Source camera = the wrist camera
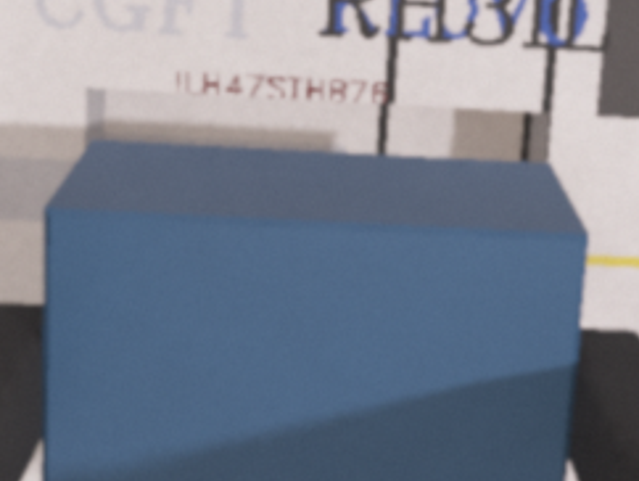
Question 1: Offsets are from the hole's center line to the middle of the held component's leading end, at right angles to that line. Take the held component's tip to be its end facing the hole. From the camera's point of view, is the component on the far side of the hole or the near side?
The near side

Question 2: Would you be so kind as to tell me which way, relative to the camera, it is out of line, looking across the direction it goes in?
Toward the camera

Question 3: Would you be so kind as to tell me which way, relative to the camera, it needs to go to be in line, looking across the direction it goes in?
Away from the camera
